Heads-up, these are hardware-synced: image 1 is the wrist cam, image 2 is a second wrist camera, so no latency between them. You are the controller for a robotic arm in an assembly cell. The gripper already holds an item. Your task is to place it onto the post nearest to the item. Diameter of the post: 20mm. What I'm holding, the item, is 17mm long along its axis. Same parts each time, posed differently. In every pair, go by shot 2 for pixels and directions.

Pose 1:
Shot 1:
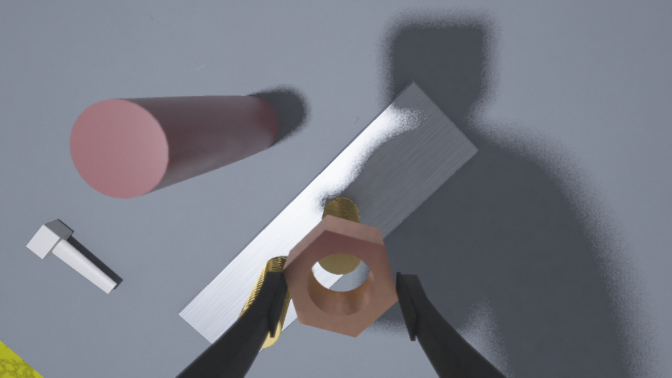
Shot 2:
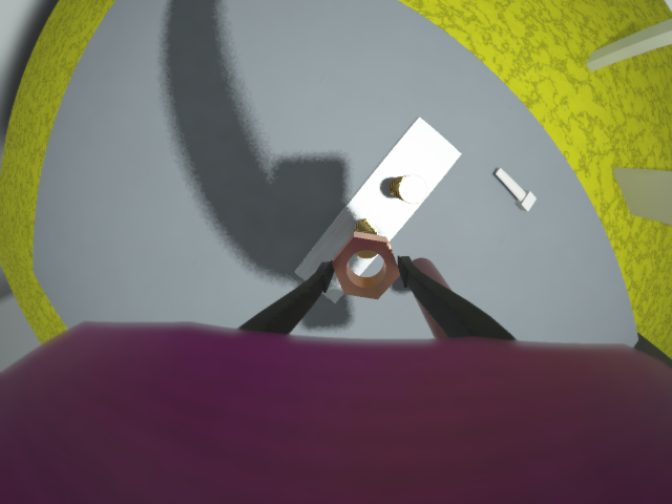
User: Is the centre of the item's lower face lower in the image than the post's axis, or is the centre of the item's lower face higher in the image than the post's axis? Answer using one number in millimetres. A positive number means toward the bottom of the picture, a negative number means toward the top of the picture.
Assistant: 4
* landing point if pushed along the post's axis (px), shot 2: (365, 250)

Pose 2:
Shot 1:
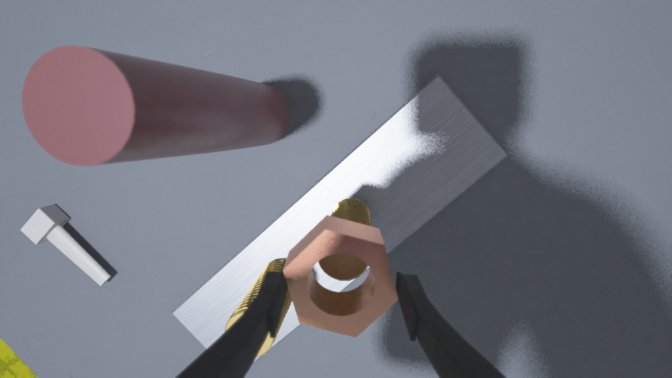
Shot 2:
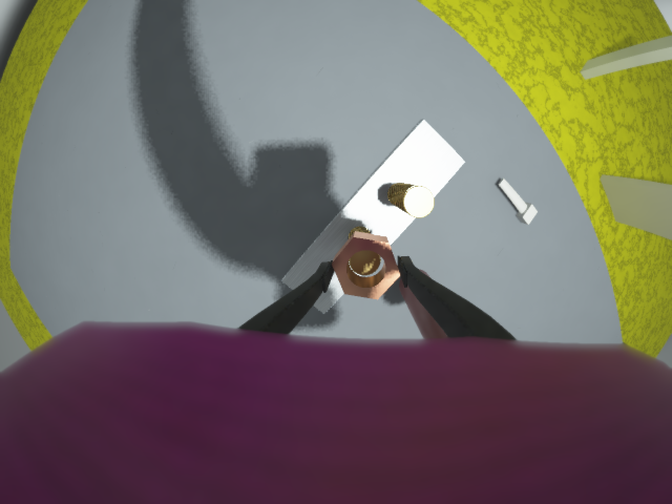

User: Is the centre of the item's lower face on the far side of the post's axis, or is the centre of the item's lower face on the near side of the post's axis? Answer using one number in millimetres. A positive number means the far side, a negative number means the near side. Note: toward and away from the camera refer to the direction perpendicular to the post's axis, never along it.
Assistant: -2
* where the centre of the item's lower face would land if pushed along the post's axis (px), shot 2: (365, 258)

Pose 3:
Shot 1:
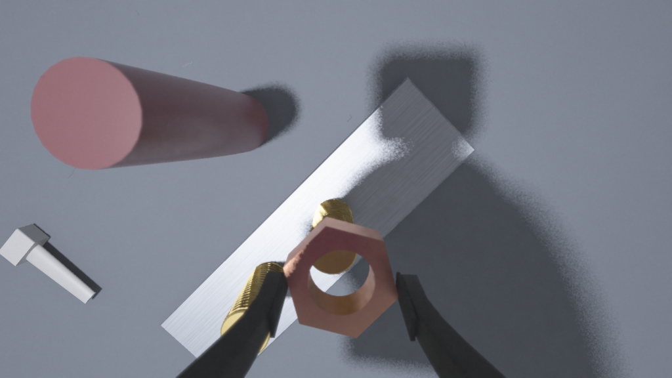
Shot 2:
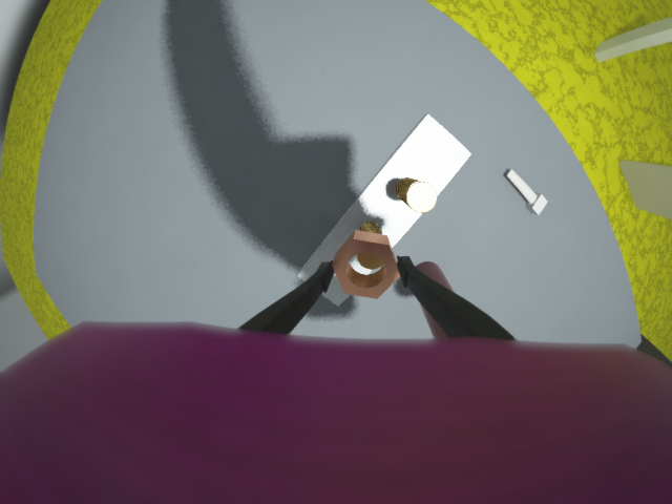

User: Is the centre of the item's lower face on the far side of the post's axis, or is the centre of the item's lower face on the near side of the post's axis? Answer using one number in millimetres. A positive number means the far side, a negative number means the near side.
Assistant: -2
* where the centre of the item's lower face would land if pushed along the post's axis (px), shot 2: (366, 252)

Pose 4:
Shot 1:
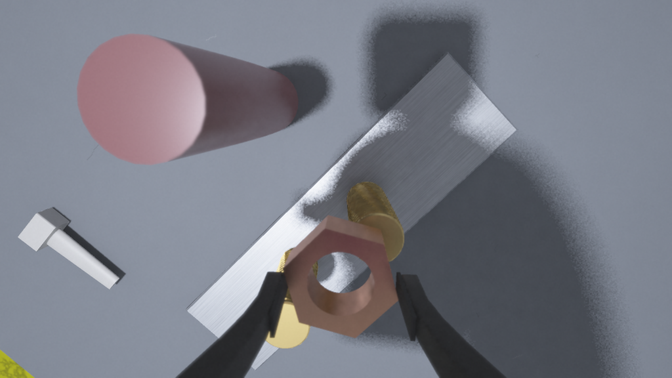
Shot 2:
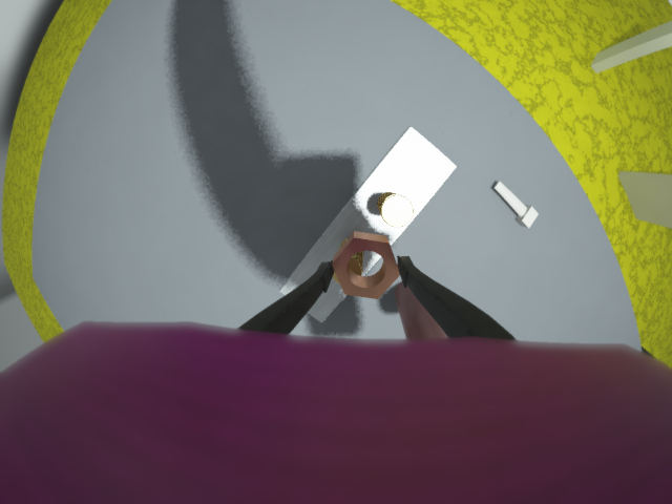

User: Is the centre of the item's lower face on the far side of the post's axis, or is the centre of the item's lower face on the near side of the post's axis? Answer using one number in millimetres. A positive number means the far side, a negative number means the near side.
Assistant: -11
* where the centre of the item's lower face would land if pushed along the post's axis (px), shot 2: (365, 257)

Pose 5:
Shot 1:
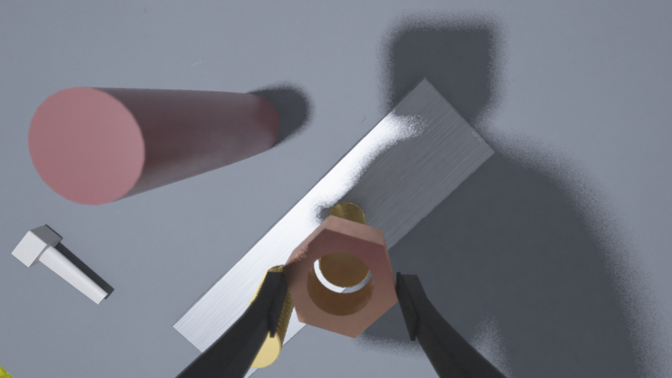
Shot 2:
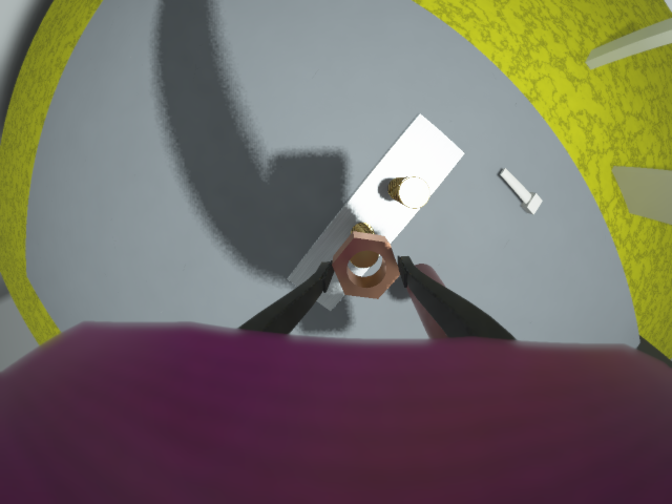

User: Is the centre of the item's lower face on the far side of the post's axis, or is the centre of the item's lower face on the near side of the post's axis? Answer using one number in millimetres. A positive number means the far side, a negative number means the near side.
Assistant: 2
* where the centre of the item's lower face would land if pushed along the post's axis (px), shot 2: (364, 256)
